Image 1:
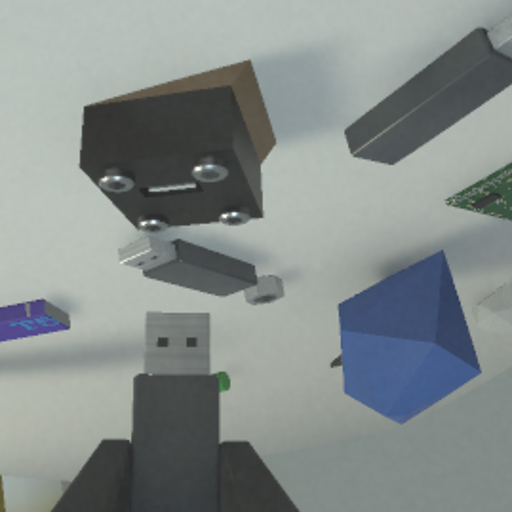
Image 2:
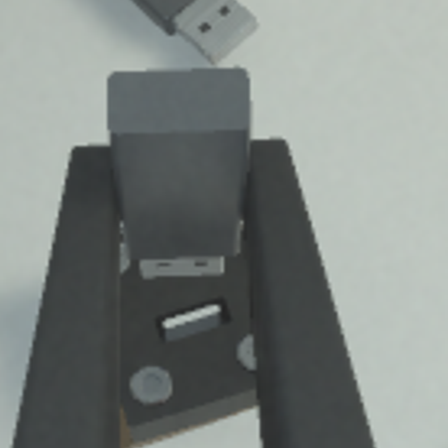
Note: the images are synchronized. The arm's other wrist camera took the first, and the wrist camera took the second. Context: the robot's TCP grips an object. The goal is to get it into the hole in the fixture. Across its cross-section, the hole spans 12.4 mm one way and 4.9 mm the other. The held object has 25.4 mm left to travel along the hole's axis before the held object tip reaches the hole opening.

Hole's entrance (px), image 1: (171, 190)
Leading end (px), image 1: (177, 315)
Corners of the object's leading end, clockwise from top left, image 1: (145, 311), (210, 312), (208, 319), (146, 318)
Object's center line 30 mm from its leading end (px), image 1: (175, 475)
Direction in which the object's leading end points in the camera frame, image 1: [0.02, -0.90, 0.43]
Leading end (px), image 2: (181, 261)
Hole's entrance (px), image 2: (193, 319)
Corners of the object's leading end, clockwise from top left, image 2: (140, 249), (221, 246), (223, 274), (141, 277)
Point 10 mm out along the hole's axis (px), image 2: (192, 300)
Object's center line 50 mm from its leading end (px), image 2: (179, 115)
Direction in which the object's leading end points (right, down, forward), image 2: [0.04, 0.56, 0.83]
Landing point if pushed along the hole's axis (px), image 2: (184, 314)
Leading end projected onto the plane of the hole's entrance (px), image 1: (178, 192)
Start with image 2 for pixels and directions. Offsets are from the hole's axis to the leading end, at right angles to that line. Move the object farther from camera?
No
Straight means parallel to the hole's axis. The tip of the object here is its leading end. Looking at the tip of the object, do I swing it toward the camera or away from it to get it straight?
Toward
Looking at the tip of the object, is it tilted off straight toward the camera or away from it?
Away
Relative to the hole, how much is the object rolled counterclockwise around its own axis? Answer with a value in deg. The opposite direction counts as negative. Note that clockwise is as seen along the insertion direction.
-16
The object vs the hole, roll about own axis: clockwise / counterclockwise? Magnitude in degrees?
Clockwise, 16°
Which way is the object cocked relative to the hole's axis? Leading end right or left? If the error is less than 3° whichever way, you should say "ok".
ok
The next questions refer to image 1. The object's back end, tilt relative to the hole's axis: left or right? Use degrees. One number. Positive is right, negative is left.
-1
